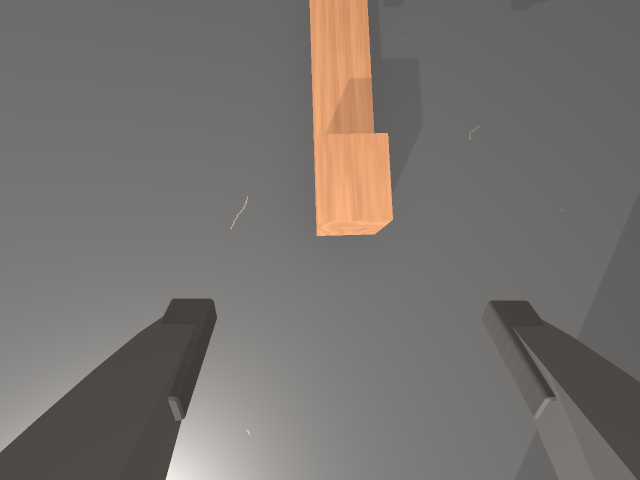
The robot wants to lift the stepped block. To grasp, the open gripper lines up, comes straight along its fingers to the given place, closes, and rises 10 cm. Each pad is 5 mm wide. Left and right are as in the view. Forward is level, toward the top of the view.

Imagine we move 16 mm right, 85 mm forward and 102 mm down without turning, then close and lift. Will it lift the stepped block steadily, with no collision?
Yes

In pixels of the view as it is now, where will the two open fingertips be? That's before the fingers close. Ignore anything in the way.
[297, 145] and [418, 147]

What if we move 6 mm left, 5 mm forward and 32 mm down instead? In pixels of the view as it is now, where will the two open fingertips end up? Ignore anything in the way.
[224, 286] and [423, 288]

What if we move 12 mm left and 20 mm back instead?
[164, 390] and [440, 391]

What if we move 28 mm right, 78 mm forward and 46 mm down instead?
[319, 111] and [485, 114]

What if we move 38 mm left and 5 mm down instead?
[78, 307] and [336, 309]

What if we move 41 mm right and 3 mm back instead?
[374, 320] and [638, 321]

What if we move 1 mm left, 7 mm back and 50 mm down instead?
[248, 316] and [422, 317]

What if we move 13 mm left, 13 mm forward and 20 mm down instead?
[193, 262] and [411, 264]

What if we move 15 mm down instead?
[229, 305] and [459, 306]
